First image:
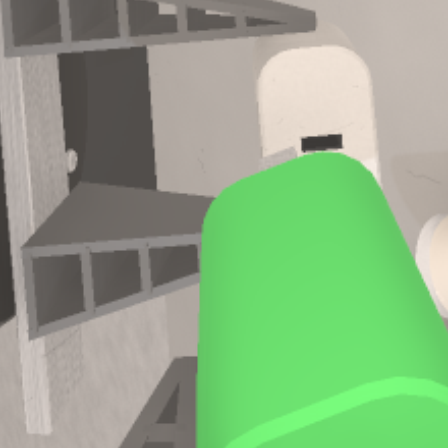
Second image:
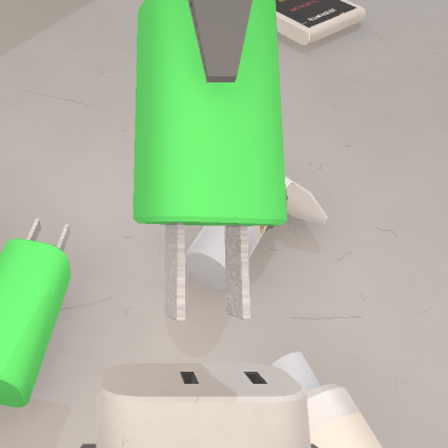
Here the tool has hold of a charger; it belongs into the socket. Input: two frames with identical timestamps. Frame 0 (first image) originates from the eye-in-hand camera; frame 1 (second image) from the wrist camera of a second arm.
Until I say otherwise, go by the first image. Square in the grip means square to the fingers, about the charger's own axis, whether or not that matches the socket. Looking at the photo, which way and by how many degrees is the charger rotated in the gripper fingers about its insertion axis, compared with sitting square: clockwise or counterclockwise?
counterclockwise, 21°

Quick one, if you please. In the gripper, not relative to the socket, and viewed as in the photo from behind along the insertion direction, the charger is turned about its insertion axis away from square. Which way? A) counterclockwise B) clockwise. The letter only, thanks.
A

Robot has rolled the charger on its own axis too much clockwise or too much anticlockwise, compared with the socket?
anticlockwise

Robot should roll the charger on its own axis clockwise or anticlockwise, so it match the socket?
clockwise

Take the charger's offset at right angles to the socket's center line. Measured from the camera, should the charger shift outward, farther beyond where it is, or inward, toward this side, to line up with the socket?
Outward

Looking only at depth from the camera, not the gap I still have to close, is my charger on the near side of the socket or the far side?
It's on the near side.

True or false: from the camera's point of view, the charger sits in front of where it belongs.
True

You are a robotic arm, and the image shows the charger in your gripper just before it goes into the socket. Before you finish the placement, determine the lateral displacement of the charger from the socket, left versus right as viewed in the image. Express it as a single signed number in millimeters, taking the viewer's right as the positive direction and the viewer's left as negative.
-6.4 mm

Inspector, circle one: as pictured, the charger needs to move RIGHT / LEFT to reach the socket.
Right
